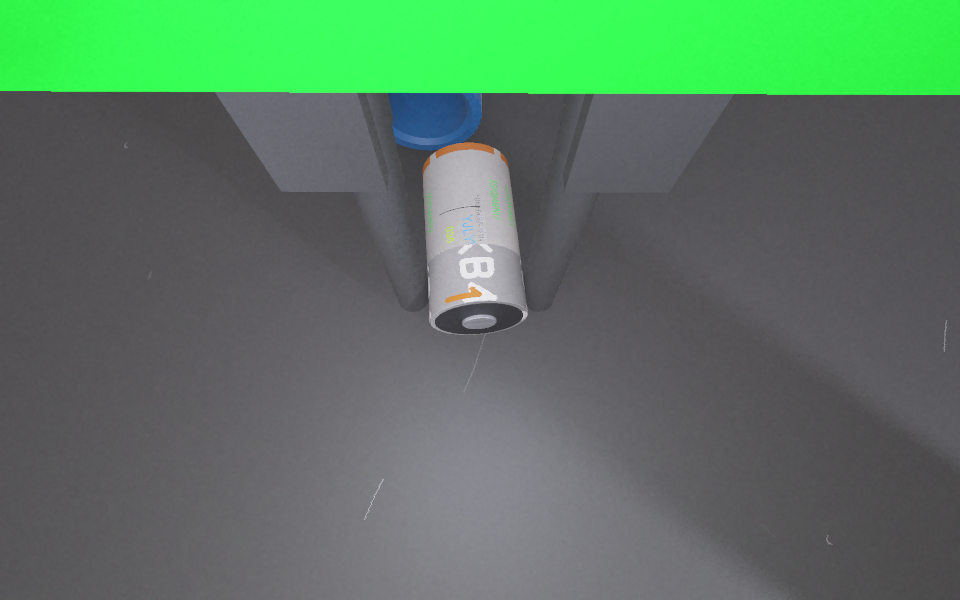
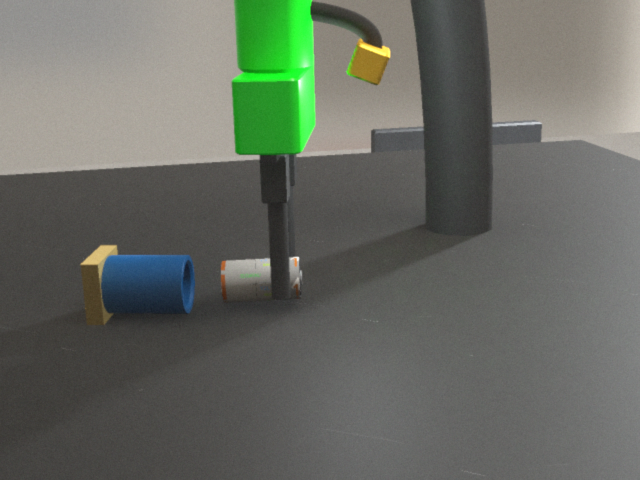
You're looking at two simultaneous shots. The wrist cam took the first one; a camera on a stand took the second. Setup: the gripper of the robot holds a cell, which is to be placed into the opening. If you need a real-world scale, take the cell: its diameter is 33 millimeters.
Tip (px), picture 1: x=465, y=170
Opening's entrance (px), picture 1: x=424, y=114
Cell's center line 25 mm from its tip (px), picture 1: x=470, y=227
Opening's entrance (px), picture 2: x=188, y=284
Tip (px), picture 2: x=223, y=281
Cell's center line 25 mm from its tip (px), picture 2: x=254, y=280
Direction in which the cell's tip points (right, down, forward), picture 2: [-1.00, 0.05, 0.00]
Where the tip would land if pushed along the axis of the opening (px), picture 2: x=193, y=281
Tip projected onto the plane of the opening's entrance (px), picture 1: x=466, y=120
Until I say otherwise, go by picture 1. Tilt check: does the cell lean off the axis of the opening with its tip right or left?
Left
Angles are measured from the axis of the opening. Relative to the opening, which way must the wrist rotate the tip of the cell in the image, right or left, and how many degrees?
Right, 5 degrees
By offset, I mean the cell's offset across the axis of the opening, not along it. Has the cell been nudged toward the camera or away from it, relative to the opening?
Away from it
